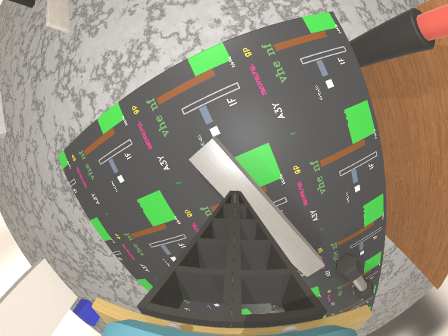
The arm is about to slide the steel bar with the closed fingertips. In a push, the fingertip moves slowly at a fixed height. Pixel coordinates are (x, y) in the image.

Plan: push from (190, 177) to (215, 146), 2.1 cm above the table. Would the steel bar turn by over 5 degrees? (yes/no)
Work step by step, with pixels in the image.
In the image, it goes mostly up.
The center of mass is at (271, 222).
The push's line passes left of the center of mass.
Pushing up, left of the center of mass, turns it clockwise.
Answer: yes
